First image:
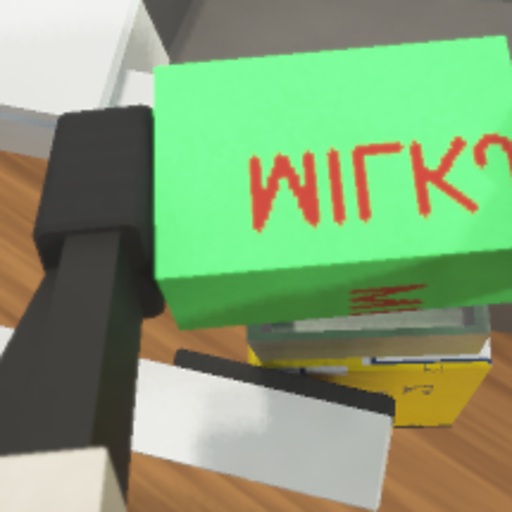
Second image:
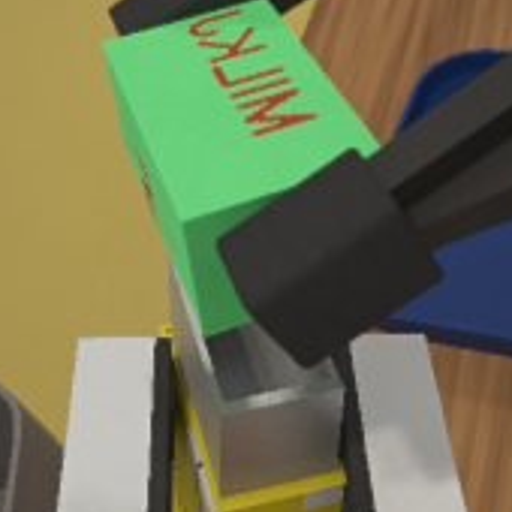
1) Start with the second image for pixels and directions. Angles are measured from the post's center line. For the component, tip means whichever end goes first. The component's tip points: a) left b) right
b
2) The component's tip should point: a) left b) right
a
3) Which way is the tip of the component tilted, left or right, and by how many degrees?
Right, 7 degrees
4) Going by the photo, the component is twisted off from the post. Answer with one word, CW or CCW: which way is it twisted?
CCW
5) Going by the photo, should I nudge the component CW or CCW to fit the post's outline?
Nudge it 3° CW.
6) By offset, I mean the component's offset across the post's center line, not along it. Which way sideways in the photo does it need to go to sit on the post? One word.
right
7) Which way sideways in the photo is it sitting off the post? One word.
left
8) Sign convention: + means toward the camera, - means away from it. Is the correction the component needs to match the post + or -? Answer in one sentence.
The correction is -.
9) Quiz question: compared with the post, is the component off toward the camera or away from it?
Toward it
